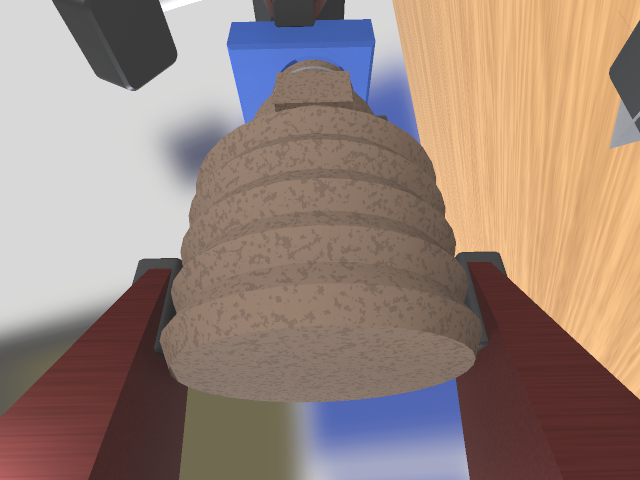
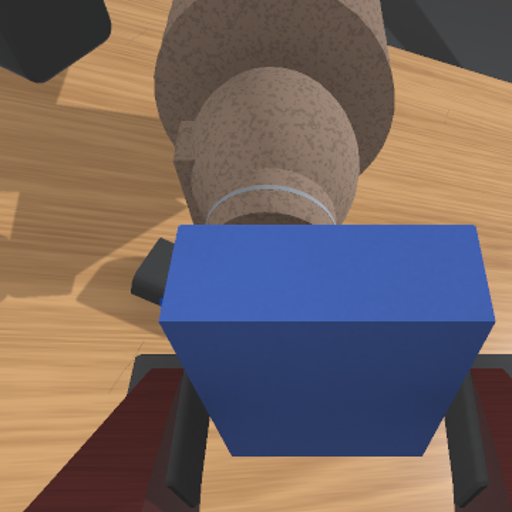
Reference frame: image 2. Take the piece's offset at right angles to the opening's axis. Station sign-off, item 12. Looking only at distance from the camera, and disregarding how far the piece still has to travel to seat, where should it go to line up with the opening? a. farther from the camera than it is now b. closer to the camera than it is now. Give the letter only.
b
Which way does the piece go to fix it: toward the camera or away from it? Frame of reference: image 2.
Toward the camera, 0.9 mm.
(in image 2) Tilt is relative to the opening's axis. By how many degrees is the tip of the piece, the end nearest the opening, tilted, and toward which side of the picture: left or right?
1.6° to the right
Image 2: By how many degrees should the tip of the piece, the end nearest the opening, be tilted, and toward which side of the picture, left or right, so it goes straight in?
1.6° to the left
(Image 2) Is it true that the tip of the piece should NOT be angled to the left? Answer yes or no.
no
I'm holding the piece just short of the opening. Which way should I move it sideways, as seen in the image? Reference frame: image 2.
Right.
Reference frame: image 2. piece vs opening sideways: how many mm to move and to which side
9.7 mm, right
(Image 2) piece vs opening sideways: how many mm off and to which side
9.7 mm, left
